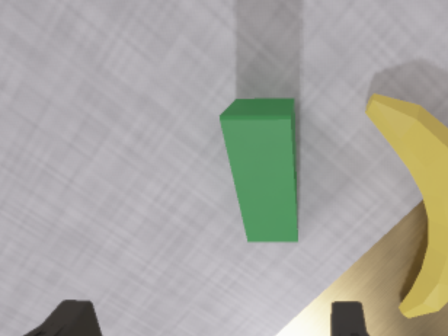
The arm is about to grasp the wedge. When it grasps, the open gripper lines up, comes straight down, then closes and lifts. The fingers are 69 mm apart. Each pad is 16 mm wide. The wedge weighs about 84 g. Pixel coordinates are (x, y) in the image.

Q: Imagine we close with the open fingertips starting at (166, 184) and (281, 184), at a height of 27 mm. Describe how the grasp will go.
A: A finger hits the wedge on the way in.
